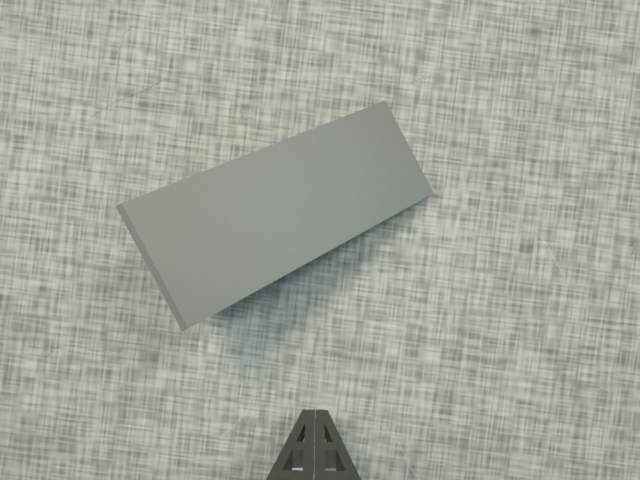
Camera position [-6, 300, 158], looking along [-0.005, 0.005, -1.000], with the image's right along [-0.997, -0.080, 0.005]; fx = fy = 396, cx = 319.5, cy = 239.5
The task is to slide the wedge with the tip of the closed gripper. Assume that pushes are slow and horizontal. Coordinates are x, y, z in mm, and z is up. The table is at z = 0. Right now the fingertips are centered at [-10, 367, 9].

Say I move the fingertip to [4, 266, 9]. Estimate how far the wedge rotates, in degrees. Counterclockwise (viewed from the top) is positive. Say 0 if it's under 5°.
31

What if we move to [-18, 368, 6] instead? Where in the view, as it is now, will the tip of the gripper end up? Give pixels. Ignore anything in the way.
[335, 416]
